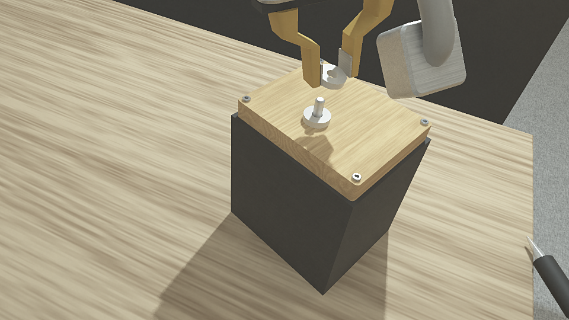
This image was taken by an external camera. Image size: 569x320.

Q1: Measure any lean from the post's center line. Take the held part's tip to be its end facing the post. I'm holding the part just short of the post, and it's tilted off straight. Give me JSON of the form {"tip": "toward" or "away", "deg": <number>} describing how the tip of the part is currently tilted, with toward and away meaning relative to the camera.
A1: {"tip": "away", "deg": 3.9}

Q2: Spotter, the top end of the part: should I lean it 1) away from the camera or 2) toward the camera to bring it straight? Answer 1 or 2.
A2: 1

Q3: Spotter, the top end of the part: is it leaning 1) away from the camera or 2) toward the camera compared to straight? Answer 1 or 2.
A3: 2

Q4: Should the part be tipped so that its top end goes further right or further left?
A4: left

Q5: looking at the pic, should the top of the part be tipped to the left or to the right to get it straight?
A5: left

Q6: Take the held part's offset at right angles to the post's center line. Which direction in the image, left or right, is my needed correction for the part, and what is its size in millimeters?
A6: Left, 4.0 mm

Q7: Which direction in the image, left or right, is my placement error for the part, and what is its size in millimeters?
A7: Right, 4.0 mm

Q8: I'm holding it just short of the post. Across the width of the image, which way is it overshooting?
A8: To the right.
